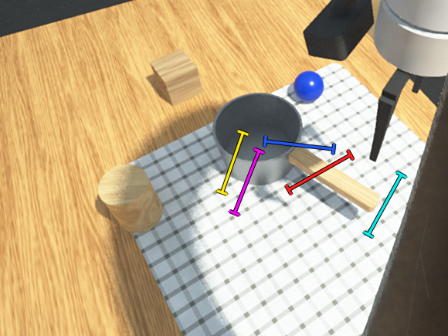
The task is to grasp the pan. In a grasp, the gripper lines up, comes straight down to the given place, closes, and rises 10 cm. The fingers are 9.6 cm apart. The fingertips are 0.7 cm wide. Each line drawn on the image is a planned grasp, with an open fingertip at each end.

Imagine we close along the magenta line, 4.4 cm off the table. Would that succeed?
Yes.
